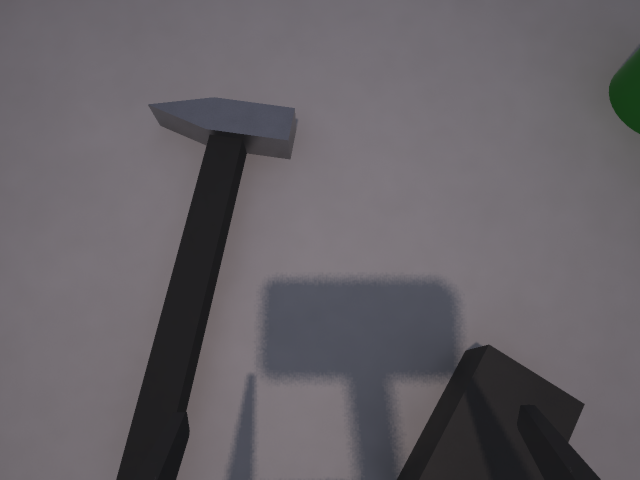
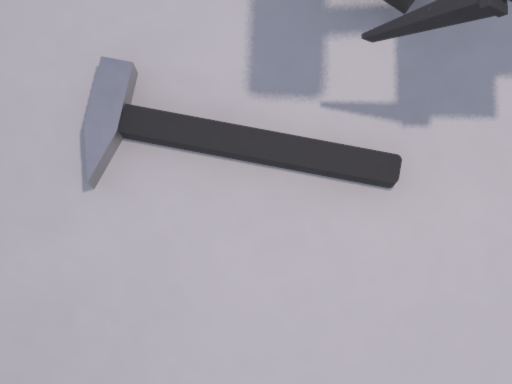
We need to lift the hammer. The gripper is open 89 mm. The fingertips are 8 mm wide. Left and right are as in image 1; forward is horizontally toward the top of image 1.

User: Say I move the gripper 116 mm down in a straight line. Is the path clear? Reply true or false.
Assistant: false
